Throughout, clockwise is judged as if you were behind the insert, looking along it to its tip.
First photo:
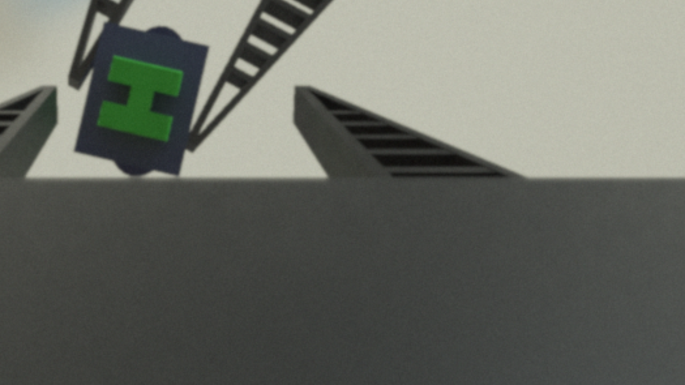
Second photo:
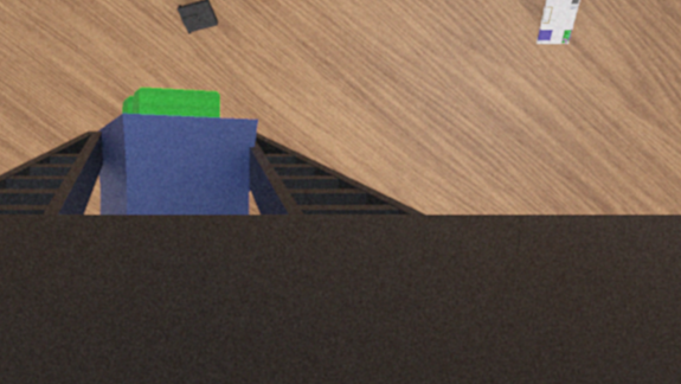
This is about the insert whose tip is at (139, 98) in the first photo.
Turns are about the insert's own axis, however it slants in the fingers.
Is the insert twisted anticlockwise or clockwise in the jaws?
clockwise

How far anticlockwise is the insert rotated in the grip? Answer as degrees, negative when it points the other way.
-15.4

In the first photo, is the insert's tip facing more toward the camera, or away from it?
toward
